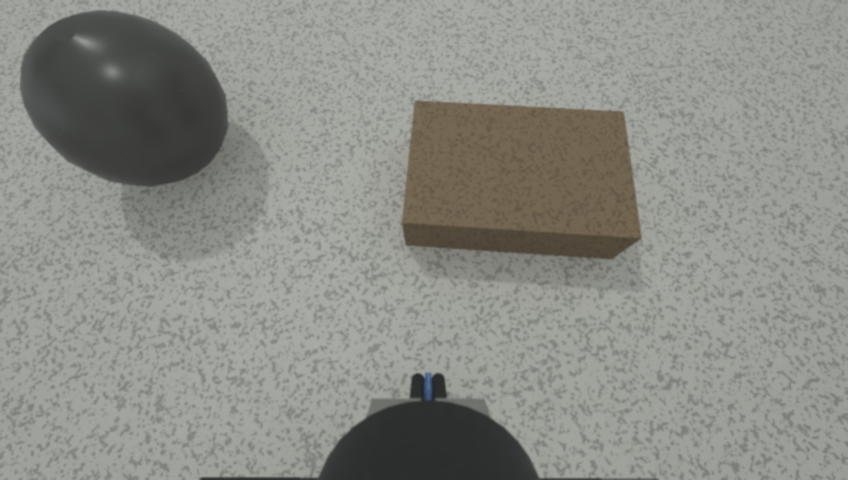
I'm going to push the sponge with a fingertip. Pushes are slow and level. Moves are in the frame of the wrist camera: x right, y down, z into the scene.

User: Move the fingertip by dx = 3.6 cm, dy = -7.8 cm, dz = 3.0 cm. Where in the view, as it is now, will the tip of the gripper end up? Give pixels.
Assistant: (501, 206)

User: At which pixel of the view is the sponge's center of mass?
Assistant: (512, 179)

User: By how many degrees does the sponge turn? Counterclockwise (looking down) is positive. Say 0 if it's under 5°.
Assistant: 0
